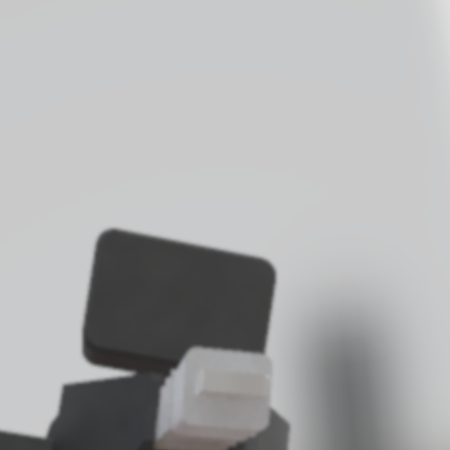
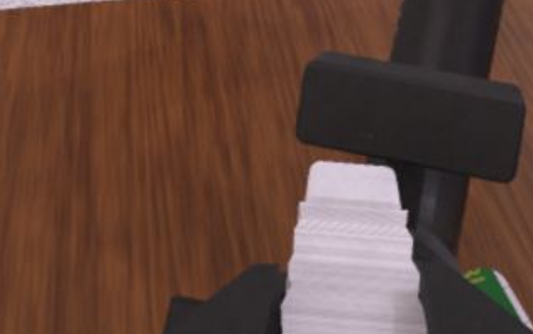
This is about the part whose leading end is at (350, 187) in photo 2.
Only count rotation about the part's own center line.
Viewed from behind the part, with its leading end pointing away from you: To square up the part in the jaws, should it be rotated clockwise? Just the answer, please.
No
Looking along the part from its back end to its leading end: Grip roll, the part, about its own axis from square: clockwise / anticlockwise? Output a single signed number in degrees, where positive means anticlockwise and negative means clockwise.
-5
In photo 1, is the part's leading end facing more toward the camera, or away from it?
Toward
